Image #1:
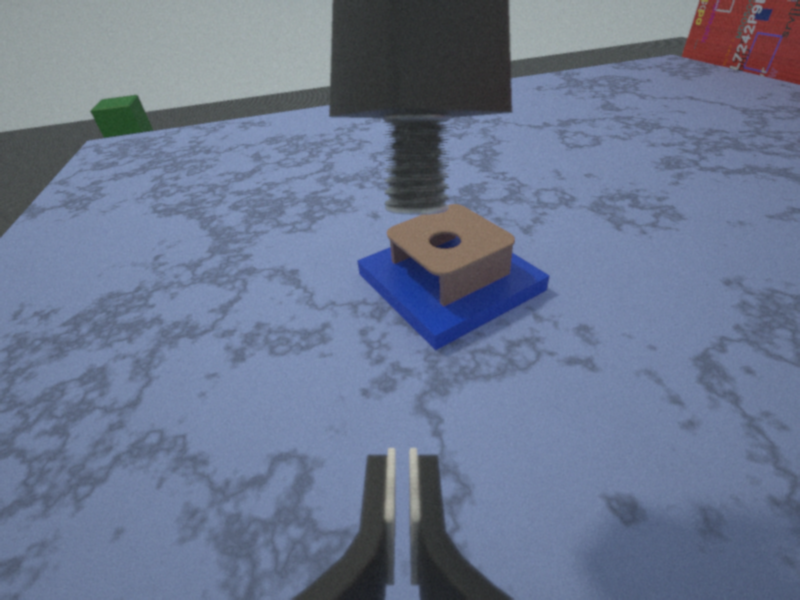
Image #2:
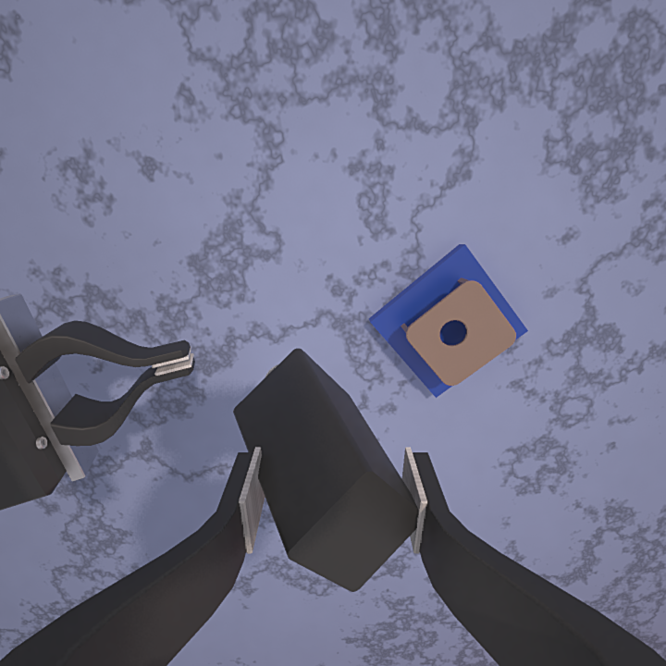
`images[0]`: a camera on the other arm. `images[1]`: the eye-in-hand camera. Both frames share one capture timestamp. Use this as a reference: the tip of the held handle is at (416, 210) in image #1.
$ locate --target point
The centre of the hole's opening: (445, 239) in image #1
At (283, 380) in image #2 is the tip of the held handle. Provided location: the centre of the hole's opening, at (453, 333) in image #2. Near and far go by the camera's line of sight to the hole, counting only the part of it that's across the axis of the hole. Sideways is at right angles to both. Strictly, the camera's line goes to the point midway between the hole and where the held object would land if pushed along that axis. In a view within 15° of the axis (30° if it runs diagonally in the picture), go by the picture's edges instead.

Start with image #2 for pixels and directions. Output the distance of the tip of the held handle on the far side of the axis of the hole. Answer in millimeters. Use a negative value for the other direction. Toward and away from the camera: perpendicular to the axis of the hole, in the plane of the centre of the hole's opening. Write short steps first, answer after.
Image #2: leading end at (283, 380), hole at (453, 333)
Image #1: leading end at (416, 210), hole at (445, 239)
Let g be the gap along the axis, d the offset away from image #2's camera, and s the offset to the right in image #2
s ≈ -84.3 mm
In image #2 it looks -36.3 mm out along the axis: 0.44 g + 0.8 d + 0.41 s = -36.3
In image #1 it looks 7.2 mm out along the axis: 0.85 g + 0.19 d + 0.5 s = 7.2
Solving: g = 66.8 mm, d = -38.9 mm
Final answer: -38.9
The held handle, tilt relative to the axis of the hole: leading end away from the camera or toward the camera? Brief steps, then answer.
Leading end at (283, 380)
50 mm back along its center line: (321, 455)
If it were straight, that would be at (255, 462)
The difference has a component of 24.6 px away from the camera
At about 3.37 px/mm, that's 24.6 / 3.37 = 7.3 mm
Its tail end leans asin(7.3 / 50) = 8° that way, so its leading end points toward the camera
Final answer: toward
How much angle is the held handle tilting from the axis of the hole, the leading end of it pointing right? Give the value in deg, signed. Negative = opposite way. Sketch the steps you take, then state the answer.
Leading end at (283, 380)
50 mm back along its center line: (321, 455)
If it were straight, that would be at (255, 462)
The difference has a component of 56.0 px right
At about 3.62 px/mm, that's 56.0 / 3.62 = 15.5 mm
Its tail end leans asin(15.5 / 50) = 18° that way, so its leading end points left
Final answer: -18
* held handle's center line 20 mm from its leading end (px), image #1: (416, 120)
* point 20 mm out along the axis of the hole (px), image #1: (445, 203)
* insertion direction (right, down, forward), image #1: [0.07, 0.76, 0.64]
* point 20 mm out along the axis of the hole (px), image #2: (466, 344)
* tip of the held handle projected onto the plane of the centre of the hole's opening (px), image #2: (299, 332)
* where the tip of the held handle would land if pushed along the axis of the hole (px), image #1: (425, 385)
